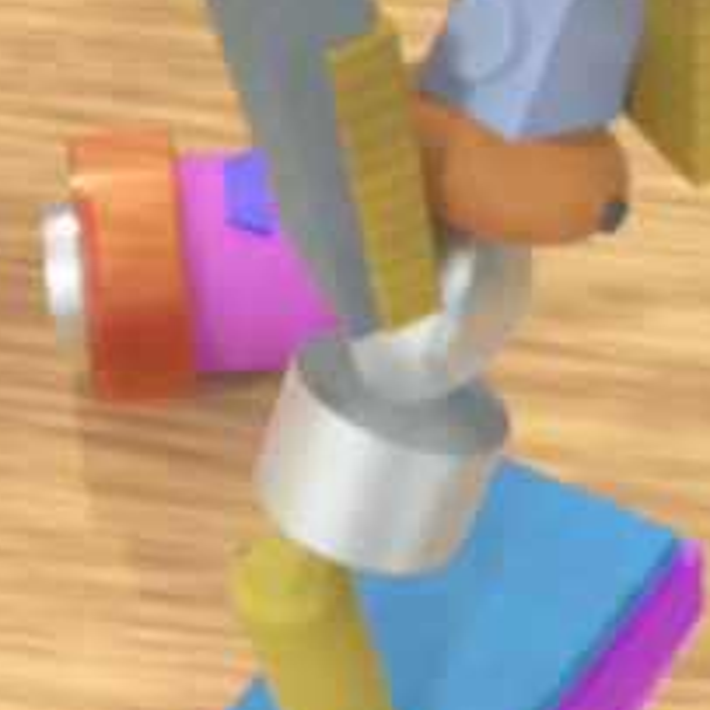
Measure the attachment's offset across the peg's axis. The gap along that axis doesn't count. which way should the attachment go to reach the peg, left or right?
left
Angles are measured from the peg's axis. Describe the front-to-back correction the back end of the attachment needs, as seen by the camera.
Leaning toward the camera
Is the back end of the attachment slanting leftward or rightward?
It slants rightward.
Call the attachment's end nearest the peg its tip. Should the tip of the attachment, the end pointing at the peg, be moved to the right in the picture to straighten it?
Yes
